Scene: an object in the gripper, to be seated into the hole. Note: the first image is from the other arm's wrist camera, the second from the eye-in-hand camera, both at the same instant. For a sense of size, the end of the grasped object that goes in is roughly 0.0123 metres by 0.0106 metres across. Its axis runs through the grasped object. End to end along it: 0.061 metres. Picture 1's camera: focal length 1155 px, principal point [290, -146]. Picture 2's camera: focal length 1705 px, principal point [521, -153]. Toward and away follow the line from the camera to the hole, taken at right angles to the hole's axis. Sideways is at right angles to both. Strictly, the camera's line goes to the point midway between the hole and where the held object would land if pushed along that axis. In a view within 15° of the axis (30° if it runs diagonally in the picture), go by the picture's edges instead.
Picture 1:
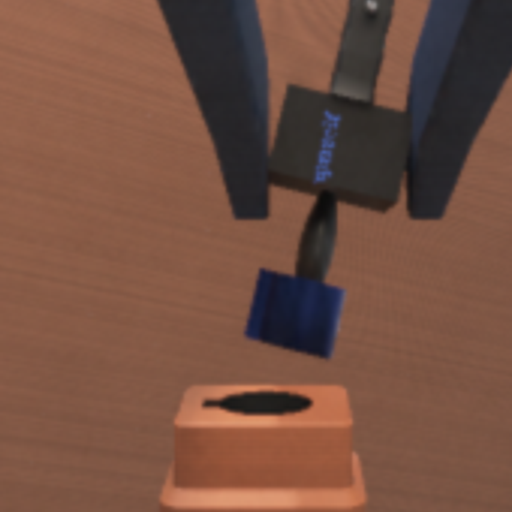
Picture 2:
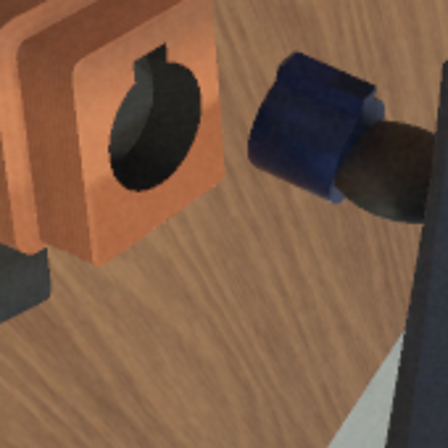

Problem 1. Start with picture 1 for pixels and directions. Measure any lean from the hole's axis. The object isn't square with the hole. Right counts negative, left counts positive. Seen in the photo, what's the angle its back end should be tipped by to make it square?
14°

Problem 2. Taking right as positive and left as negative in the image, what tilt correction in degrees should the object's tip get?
14°

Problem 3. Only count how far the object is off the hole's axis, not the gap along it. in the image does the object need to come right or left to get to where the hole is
left

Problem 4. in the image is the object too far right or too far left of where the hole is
too far right

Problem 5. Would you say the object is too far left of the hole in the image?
No

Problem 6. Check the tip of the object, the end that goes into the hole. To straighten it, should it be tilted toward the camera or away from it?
Away from it

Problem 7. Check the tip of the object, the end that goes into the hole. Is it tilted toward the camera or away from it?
Toward the camera

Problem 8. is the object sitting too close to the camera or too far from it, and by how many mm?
too far from the camera, 12 mm
